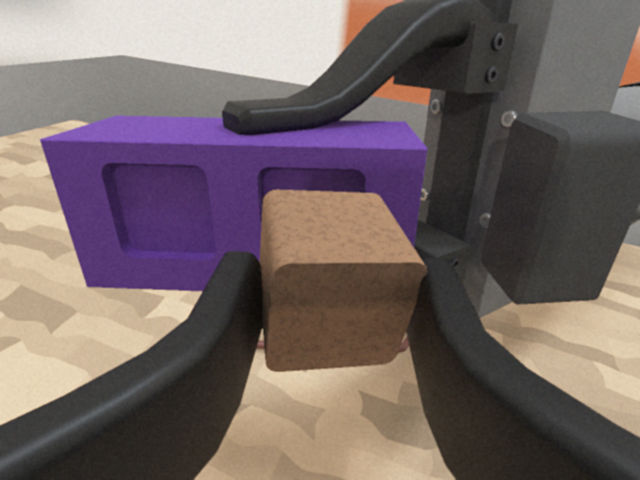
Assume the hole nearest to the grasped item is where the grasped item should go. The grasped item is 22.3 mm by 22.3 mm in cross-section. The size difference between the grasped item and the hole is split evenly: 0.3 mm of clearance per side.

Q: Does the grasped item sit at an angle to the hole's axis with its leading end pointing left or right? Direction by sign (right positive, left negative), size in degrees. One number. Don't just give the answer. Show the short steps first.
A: Leading end at (318, 242)
20 mm back along its center line: (341, 316)
If it were straight, that would be at (310, 304)
The difference has a component of 33.3 px right
At about 6.62 px/mm, that's 33.3 / 6.62 = 5.0 mm
Its back end leans asin(5.0 / 20) = 14° that way, so its leading end points left
Answer: -14

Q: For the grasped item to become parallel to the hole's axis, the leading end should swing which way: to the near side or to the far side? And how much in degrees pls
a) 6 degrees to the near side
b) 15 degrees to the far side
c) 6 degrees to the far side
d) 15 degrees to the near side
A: c

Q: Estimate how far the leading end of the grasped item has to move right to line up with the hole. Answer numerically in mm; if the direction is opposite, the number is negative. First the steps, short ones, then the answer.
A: Leading end at (318, 242), hole at (311, 218)
Gap along the axis ≈ 11.2 mm
Pushed straight in, it lands at (321, 219)
Its miss has a component of 9.9 px right
Scale that way ≈ 4.53 px/mm
Offset = 9.9 / 4.53 = 2.2 mm
Answer: -2.2

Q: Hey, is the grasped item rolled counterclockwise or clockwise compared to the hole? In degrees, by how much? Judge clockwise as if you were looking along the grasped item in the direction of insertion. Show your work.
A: Across its leading end, its midline runs from (260, 242) to (372, 243)
Matched to the hole, that would run from (260, 247) to (373, 237)
So it's rolled about 7° clockwise
Answer: Clockwise, 7 degrees

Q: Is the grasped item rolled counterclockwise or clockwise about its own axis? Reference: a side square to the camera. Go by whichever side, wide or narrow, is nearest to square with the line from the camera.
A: Clockwise

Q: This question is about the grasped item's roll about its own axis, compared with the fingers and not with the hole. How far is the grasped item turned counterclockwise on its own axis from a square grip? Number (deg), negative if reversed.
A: -8
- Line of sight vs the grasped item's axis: 36 degrees
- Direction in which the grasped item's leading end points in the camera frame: [-0.18, -0.57, 0.80]
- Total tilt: 16 degrees
